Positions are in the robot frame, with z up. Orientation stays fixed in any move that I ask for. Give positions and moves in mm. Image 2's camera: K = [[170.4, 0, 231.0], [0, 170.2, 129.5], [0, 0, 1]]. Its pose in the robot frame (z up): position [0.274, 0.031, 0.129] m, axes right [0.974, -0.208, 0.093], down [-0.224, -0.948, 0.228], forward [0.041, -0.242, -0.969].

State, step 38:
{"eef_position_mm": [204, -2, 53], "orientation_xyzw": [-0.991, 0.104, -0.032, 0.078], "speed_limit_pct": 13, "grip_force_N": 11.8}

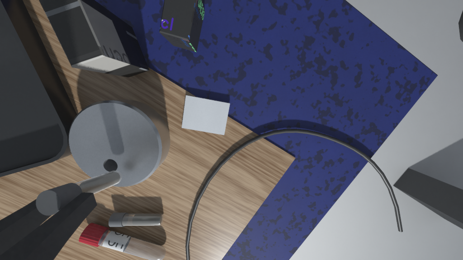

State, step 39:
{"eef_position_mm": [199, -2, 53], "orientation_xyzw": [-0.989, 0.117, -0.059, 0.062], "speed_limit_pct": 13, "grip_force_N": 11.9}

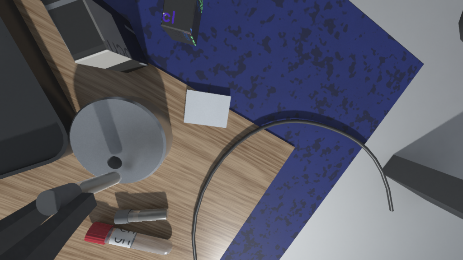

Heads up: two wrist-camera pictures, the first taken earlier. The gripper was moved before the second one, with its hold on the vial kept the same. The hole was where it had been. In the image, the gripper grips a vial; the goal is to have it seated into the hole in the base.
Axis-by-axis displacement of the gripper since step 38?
[-5, 0, 0]
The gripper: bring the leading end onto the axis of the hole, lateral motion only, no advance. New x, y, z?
[197, 5, 53]
